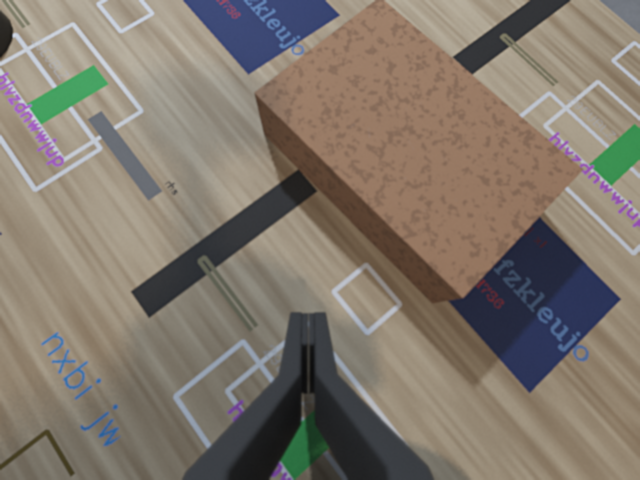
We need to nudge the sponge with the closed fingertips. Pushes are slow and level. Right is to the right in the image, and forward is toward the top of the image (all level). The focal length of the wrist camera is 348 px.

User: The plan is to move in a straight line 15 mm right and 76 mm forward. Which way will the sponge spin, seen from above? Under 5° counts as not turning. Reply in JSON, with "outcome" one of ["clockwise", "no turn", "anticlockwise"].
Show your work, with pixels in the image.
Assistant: The push goes from [308, 337] to [347, 139].
In the image, it goes mostly up.
The center of mass is at [406, 149]. Projected to the push's height, it's at [408, 145].
The push's line passes left of the center of mass.
Pushing up, left of the center of mass, turns it clockwise.
Answer: {"outcome": "clockwise"}
